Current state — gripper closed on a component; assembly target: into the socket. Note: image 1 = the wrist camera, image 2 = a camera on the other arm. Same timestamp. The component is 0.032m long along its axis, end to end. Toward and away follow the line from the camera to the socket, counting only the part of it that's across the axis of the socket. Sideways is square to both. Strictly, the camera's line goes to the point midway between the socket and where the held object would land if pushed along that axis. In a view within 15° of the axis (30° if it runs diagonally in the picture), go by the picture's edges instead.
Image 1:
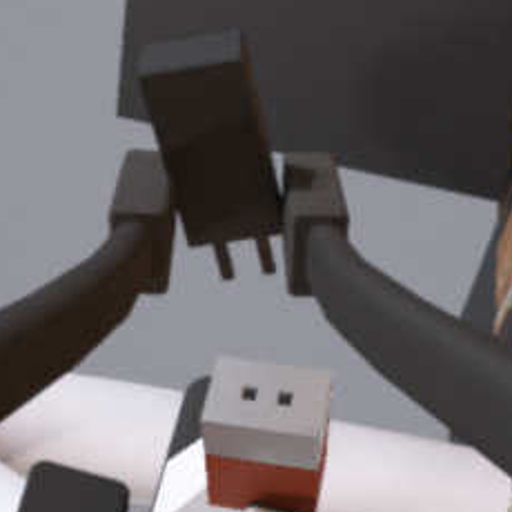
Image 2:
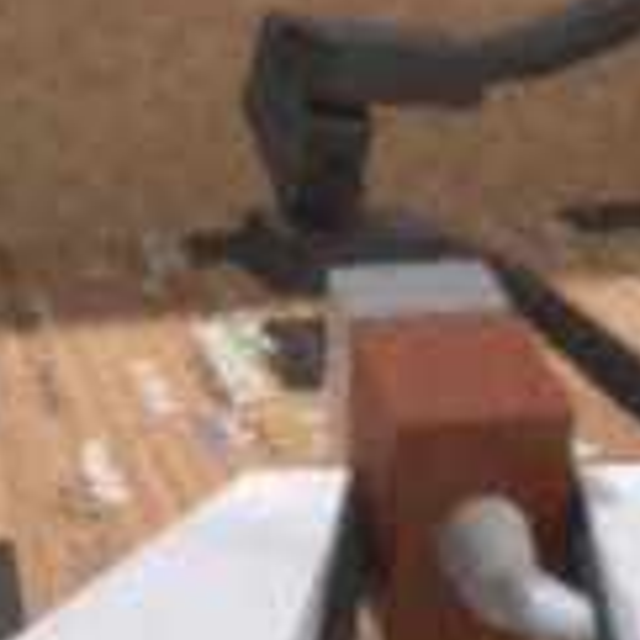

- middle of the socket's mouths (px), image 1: [267, 395]
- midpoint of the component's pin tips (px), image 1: [249, 273]
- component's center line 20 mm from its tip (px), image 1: [214, 141]
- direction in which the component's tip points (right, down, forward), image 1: [0.21, 0.81, 0.55]
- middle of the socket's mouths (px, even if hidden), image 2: [402, 369]
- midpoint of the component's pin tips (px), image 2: [350, 219]
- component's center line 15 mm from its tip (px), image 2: [313, 137]
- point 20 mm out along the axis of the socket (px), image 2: [354, 266]
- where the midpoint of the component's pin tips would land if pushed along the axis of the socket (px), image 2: [411, 344]
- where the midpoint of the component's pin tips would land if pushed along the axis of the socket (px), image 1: [252, 397]
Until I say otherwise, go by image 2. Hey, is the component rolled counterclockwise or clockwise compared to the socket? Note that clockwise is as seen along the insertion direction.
counterclockwise
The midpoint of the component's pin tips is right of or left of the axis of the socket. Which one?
right
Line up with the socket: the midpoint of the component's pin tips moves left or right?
left
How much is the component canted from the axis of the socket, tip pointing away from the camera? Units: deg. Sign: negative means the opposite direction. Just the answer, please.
11.5
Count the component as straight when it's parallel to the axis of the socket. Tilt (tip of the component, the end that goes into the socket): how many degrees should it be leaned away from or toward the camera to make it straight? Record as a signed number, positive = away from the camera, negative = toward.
-11.5°
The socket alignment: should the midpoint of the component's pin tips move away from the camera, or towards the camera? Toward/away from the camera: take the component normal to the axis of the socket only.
away
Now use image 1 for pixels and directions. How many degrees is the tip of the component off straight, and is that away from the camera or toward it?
6.0°, toward the camera
